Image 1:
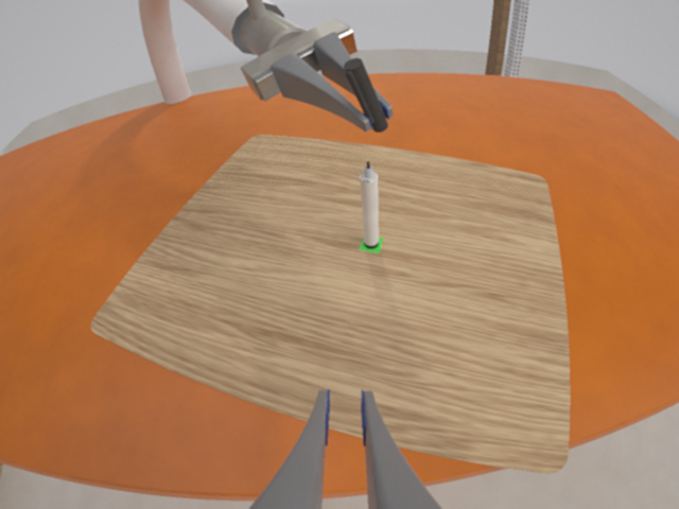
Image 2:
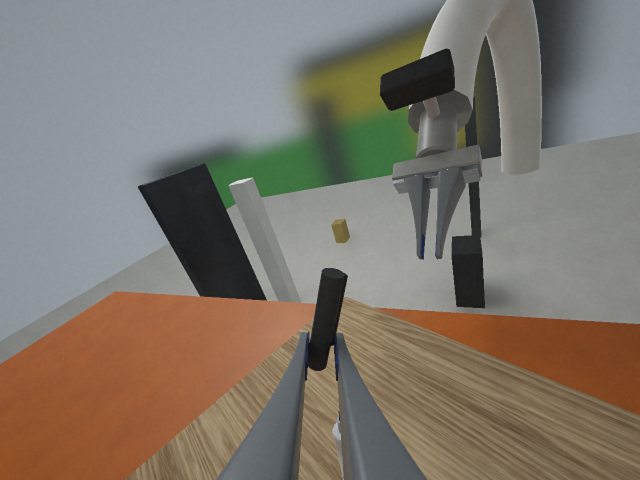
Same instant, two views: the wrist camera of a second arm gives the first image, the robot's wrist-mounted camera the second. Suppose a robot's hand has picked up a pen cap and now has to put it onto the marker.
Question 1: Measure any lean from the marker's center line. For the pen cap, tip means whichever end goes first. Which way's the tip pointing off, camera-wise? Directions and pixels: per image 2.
Away from the camera.
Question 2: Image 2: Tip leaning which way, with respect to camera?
Away from the camera.
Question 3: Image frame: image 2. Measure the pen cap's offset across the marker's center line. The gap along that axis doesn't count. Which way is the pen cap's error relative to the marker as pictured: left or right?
Left
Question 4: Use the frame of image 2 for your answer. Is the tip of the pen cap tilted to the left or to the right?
The tip is tilted to the left.
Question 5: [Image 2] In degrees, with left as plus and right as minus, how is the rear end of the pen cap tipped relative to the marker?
-18°
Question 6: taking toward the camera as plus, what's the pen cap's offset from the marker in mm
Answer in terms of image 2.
-6.2 mm
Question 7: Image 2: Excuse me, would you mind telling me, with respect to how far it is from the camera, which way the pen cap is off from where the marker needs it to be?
Too far from the camera
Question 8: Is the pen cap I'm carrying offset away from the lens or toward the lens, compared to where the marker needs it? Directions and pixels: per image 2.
It's offset away from the lens.
